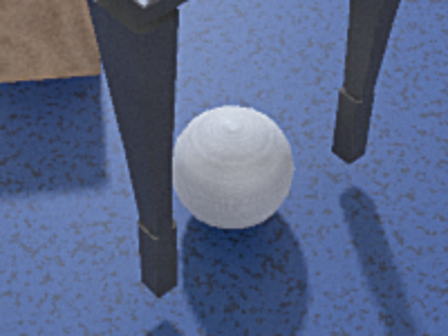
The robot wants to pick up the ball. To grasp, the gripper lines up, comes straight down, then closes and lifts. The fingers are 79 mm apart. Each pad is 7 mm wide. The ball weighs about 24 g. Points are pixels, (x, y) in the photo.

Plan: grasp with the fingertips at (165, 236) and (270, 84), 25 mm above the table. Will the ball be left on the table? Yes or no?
No
